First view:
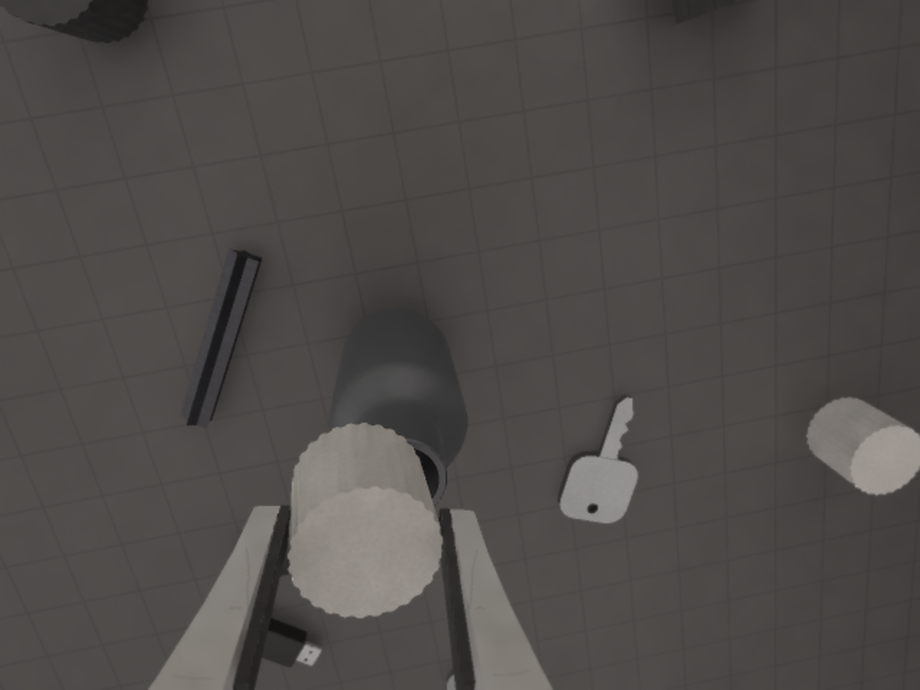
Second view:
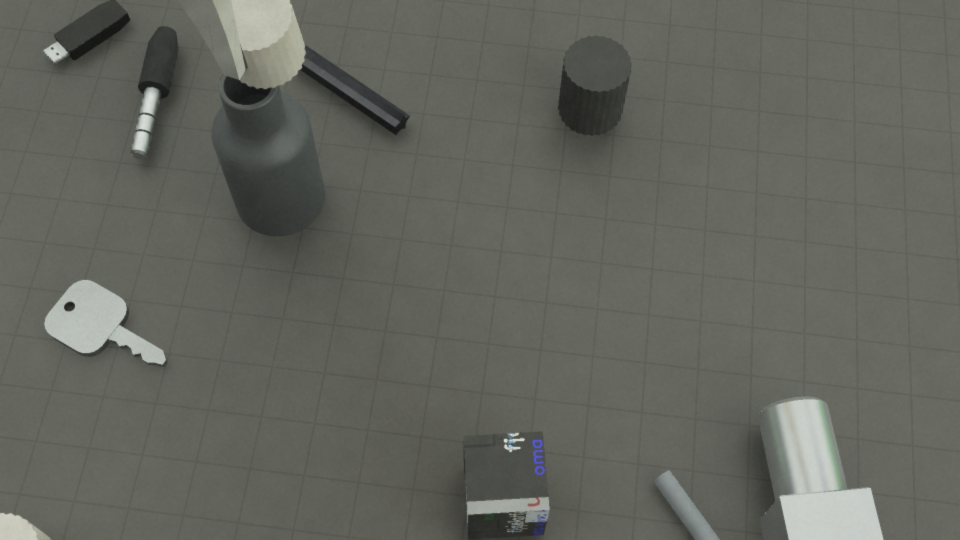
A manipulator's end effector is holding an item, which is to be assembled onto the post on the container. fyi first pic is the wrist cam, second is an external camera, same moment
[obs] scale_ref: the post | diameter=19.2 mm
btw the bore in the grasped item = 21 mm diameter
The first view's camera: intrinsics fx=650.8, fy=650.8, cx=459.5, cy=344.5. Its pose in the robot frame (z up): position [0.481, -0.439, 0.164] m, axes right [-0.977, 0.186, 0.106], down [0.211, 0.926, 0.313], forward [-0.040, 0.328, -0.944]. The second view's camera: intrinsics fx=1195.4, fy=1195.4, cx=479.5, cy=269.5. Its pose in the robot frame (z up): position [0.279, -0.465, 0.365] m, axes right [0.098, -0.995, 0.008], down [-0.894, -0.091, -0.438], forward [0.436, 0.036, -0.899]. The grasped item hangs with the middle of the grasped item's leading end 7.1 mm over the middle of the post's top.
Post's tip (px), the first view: (401, 481)
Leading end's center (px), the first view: (358, 481)
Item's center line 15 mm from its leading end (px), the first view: (364, 526)
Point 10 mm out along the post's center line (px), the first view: (402, 507)
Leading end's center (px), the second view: (267, 54)
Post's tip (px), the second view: (248, 84)
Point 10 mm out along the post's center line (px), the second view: (242, 66)
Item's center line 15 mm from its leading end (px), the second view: (257, 29)
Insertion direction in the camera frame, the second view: [-0.01, 0.44, 0.90]
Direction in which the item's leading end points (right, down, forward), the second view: [0.04, 0.35, 0.93]
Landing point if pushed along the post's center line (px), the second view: (270, 67)
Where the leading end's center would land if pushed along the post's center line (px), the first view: (360, 463)
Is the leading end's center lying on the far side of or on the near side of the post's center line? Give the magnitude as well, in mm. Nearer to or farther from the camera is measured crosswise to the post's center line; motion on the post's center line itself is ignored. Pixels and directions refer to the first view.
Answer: 4.1 mm to the near side
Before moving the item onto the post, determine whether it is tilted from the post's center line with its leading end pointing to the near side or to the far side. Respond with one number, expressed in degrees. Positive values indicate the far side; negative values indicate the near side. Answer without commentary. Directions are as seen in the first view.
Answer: -1
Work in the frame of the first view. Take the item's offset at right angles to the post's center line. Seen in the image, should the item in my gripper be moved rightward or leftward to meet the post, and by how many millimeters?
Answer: Rightward, 8.4 mm
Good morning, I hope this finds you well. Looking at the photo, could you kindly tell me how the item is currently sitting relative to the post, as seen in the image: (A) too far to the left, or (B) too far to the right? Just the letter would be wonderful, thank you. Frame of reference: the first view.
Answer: A
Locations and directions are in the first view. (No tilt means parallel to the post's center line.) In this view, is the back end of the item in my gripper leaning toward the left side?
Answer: No
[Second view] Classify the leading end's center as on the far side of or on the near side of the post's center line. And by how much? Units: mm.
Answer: 4.3 mm to the far side
